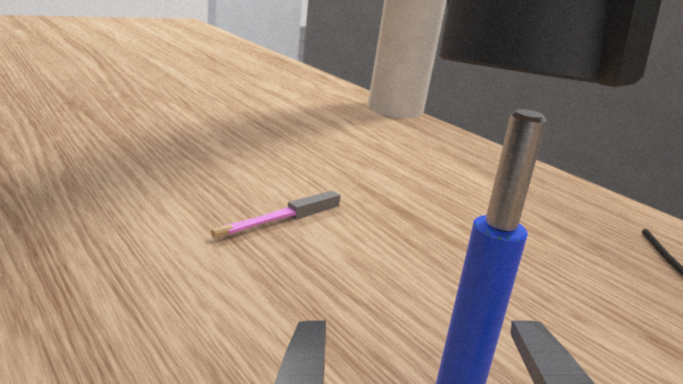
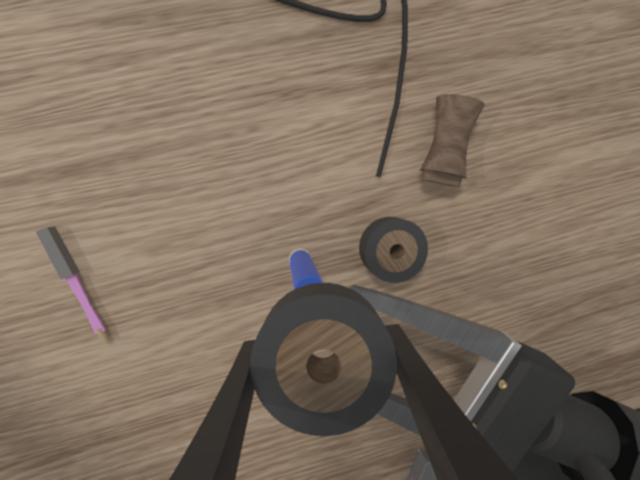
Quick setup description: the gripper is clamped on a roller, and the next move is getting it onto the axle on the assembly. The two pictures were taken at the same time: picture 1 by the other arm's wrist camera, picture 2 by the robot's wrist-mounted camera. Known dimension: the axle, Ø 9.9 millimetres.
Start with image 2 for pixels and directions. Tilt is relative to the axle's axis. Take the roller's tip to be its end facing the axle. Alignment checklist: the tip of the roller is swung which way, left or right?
right

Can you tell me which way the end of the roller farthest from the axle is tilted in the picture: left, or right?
Left

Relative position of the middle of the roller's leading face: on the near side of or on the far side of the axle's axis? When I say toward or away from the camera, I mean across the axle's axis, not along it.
Far side

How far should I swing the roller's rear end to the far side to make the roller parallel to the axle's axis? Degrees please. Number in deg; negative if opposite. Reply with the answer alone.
7
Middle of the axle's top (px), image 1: (529, 113)
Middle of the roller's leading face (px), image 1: (527, 72)
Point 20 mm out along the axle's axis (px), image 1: (548, 40)
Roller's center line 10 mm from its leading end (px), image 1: (535, 33)
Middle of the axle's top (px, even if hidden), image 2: (318, 318)
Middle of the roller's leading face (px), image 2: (322, 343)
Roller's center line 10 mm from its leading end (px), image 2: (323, 354)
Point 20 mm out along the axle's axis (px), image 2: (325, 342)
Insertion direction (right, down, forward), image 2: [-0.13, -0.16, 0.98]
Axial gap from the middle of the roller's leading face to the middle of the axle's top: 11.5 mm
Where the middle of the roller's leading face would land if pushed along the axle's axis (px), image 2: (319, 329)
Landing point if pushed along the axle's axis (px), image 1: (516, 113)

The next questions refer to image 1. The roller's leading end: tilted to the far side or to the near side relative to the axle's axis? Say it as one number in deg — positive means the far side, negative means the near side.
-9

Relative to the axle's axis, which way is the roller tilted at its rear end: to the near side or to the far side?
Far side
